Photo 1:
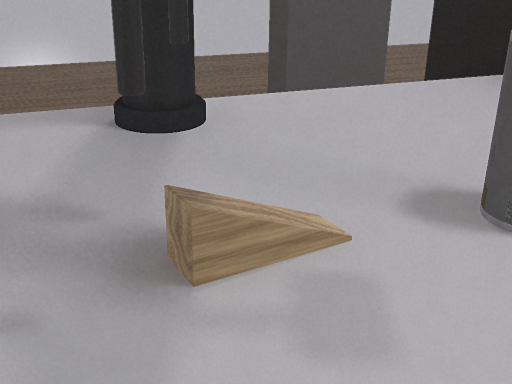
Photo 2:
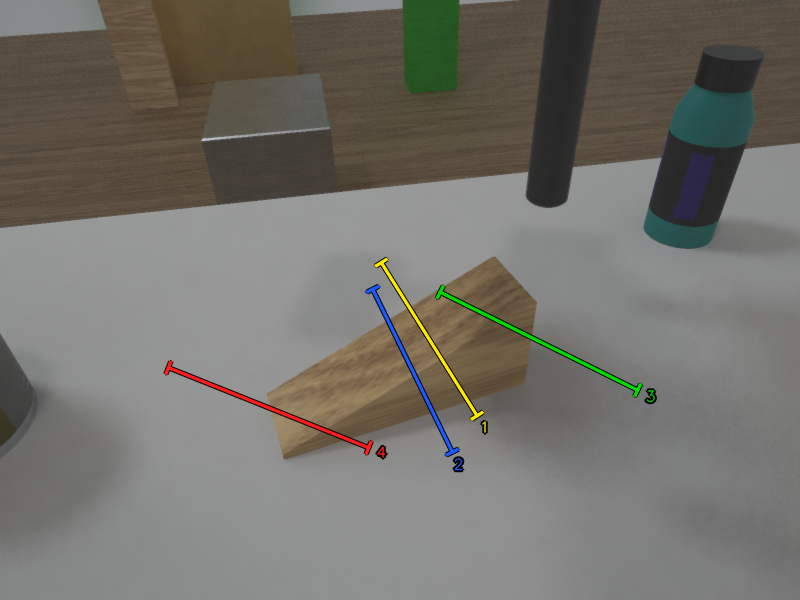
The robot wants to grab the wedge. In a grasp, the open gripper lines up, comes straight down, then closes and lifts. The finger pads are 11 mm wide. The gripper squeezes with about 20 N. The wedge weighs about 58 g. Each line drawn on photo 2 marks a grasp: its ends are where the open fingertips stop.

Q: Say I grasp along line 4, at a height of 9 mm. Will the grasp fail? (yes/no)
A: yes
